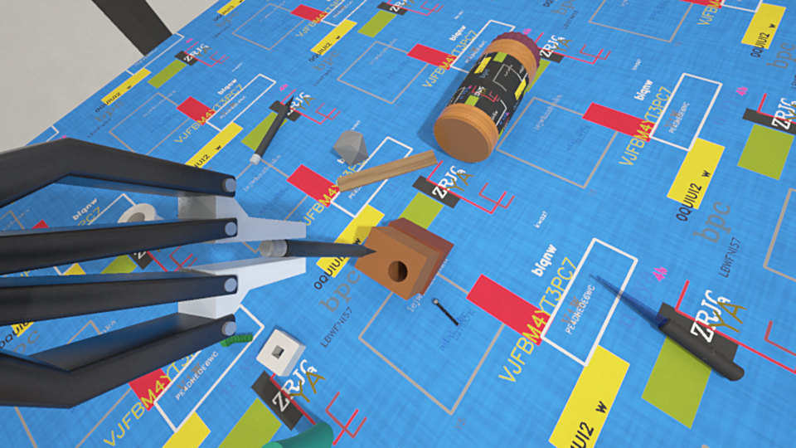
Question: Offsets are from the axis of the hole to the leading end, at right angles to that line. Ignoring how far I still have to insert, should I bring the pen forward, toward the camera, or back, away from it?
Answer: I should bring it forward.

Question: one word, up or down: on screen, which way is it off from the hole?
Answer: up

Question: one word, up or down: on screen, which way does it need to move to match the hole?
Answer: down

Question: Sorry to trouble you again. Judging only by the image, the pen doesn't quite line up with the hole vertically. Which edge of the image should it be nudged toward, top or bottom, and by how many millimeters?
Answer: Bottom, 17.7 mm

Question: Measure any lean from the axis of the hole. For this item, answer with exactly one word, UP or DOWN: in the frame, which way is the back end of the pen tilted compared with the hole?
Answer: UP
